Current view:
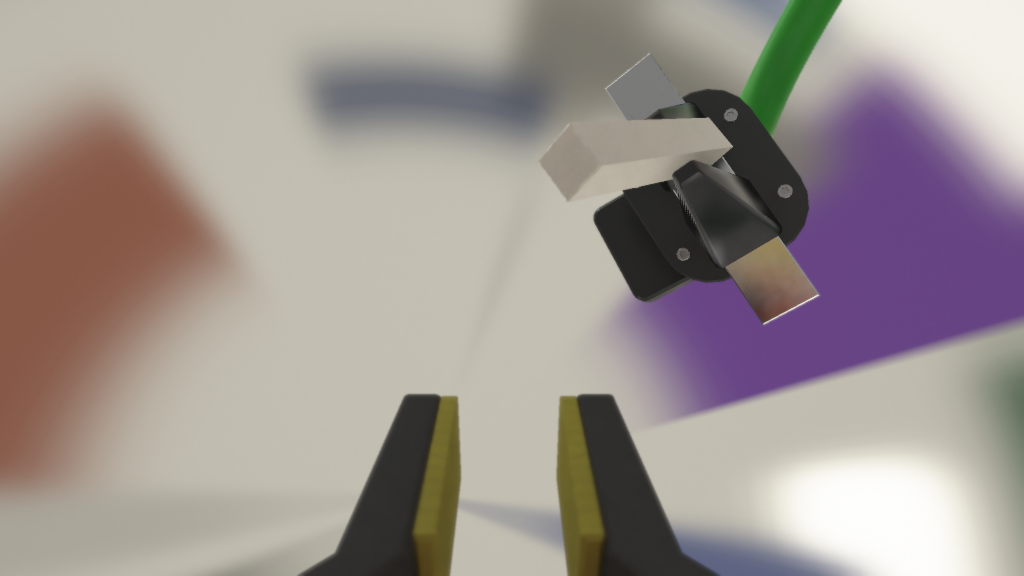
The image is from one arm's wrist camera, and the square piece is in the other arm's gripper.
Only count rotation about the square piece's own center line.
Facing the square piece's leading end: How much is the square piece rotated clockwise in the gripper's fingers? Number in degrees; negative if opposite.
-4
